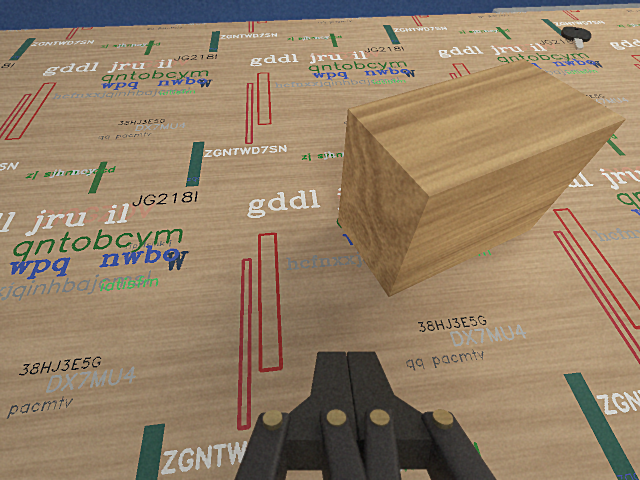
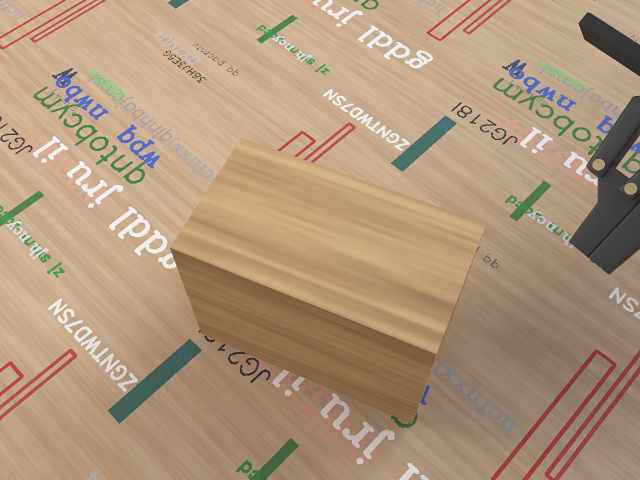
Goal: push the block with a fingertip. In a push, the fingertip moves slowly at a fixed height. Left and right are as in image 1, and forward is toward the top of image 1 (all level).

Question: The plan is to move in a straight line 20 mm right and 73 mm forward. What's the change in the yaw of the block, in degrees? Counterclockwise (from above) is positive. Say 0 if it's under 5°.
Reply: -10
